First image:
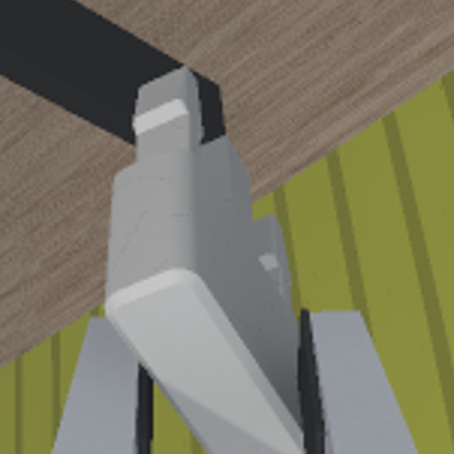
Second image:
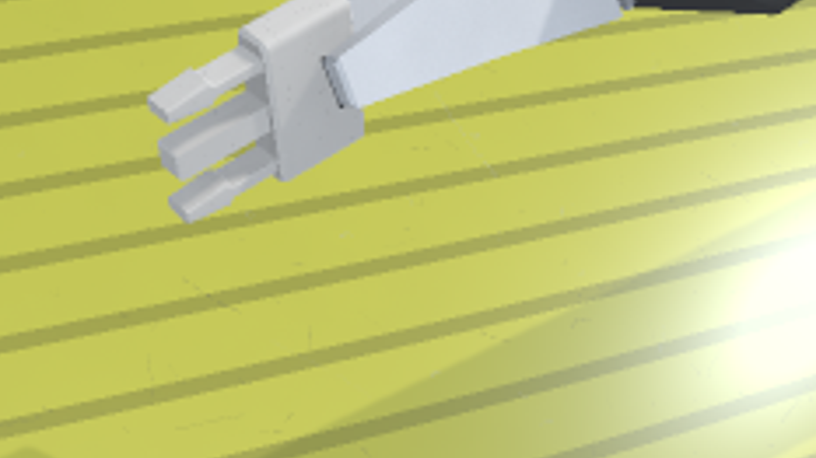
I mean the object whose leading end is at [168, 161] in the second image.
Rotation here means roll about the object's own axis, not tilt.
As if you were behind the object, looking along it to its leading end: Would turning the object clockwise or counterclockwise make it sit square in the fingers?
clockwise
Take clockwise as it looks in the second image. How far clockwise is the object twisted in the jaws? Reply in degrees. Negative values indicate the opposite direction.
+26
